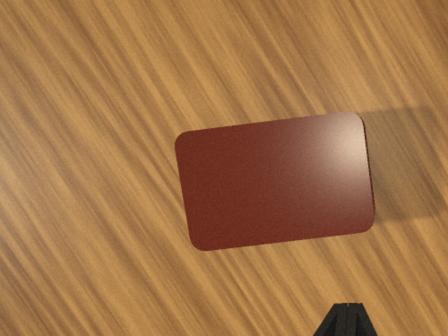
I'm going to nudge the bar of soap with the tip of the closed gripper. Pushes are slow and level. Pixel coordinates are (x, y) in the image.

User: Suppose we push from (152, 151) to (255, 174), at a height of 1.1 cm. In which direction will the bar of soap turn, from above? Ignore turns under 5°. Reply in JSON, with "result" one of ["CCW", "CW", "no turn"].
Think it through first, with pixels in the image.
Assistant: In the image, it goes mostly right.
The center of mass is at (280, 179).
The push's line passes through the center of mass.
Pushing right, through the center of mass, slides it with almost no turn.
Answer: {"result": "no turn"}
